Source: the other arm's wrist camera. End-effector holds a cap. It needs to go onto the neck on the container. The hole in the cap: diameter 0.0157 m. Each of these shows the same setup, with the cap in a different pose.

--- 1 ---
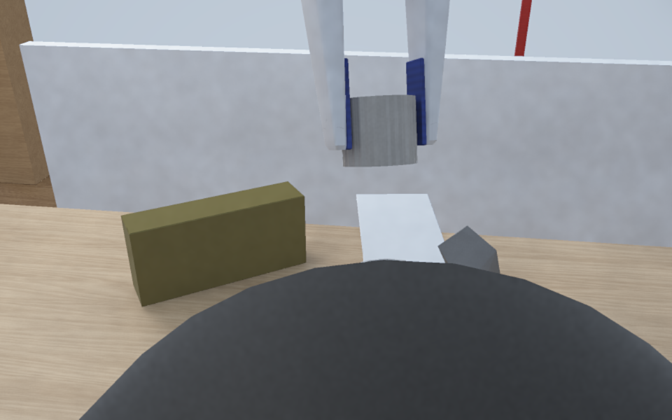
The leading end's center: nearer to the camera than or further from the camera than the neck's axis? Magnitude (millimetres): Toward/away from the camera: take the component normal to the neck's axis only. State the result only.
0 mm

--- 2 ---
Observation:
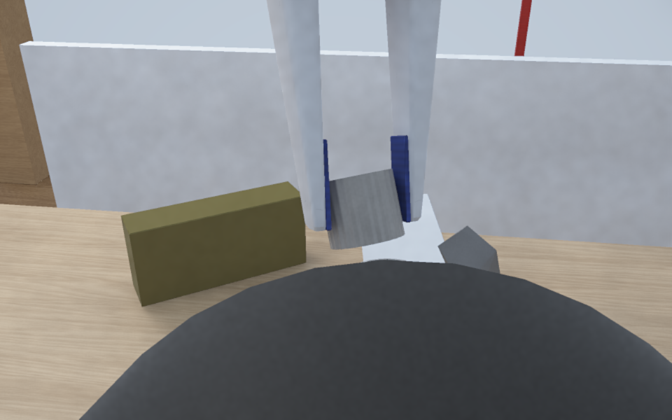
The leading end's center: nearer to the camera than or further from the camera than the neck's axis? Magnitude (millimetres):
Nearer, 5 mm

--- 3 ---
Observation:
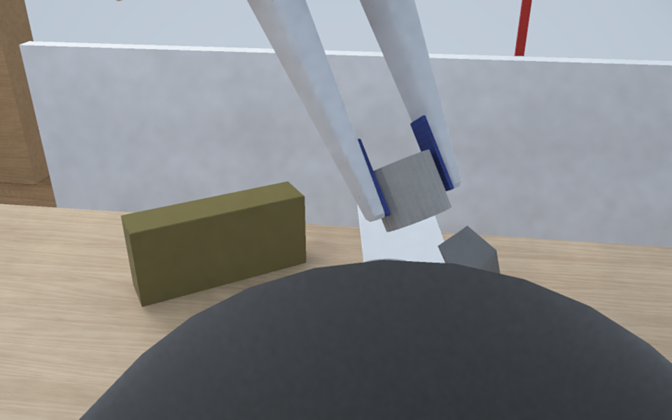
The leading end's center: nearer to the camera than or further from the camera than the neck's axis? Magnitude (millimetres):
Further, 11 mm

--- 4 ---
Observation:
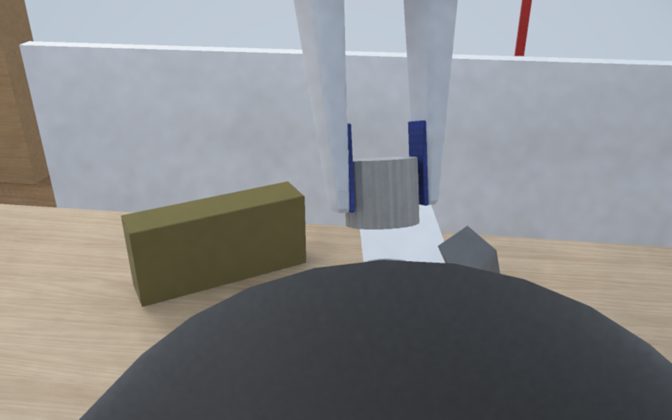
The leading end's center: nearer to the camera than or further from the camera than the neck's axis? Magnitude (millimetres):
0 mm

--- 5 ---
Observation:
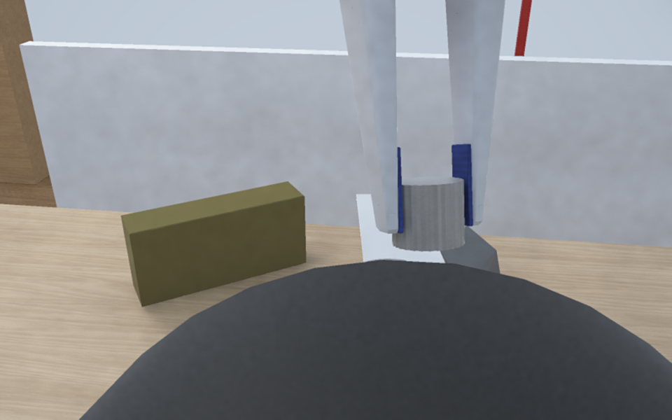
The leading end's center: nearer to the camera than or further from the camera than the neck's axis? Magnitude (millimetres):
Further, 5 mm

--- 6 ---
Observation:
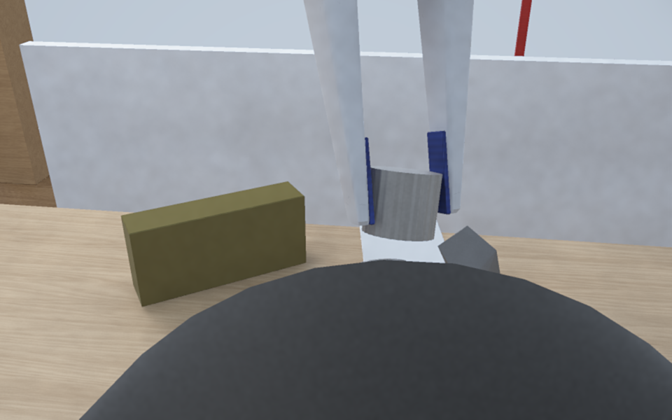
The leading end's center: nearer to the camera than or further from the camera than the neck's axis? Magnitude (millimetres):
Further, 2 mm

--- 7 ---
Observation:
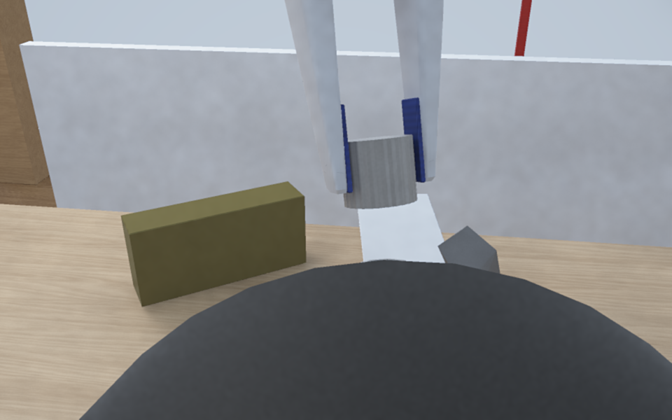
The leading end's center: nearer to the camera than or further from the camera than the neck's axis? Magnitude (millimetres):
Further, 2 mm

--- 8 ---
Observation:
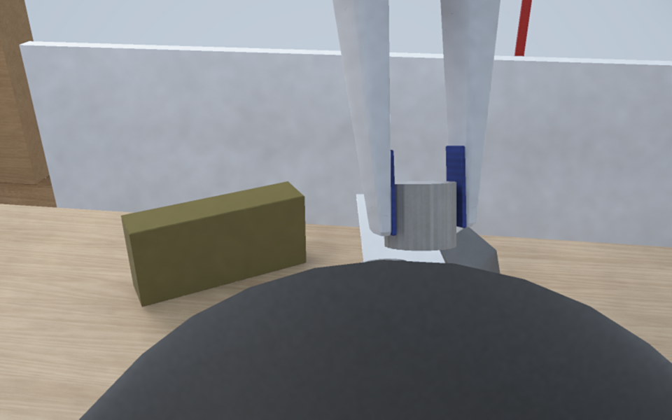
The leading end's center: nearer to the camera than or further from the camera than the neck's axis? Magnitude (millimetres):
Further, 5 mm
